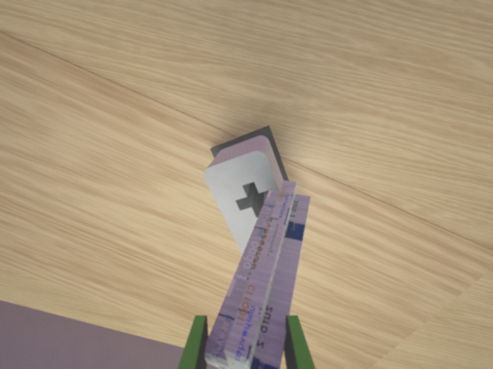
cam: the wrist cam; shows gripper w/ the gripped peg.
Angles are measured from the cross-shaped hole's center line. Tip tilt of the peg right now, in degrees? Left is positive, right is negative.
-11.8°
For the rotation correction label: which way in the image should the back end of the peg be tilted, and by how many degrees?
Right, 11.8°
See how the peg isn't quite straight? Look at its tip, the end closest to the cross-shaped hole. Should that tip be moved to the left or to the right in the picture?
Left
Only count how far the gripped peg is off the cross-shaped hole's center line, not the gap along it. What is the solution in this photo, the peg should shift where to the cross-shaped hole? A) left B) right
A
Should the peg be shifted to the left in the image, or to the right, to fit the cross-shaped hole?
It should be shifted to the left.
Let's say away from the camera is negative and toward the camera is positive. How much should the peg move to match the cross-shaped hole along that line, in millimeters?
-7.9 mm
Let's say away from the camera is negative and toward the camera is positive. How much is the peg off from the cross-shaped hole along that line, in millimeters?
+7.9 mm
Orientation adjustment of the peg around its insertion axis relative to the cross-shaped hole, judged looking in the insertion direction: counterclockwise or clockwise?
counterclockwise
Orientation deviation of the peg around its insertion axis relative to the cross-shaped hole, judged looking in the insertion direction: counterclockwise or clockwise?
clockwise
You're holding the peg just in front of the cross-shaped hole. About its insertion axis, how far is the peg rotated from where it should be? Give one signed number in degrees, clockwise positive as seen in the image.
+21.7°
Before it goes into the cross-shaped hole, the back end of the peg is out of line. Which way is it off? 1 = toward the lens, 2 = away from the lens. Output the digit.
2
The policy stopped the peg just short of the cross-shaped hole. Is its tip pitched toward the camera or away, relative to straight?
Its tip is pitched toward the camera.
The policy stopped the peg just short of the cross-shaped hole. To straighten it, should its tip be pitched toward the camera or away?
Its tip should be pitched away from the camera.
